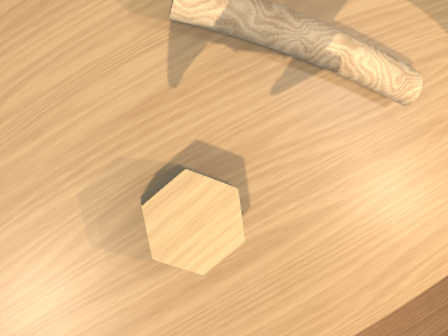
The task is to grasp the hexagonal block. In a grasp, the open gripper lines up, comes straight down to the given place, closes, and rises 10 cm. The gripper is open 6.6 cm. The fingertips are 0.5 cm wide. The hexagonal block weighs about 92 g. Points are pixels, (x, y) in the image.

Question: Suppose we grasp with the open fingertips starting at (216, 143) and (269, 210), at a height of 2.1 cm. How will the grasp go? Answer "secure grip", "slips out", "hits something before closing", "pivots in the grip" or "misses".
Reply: misses
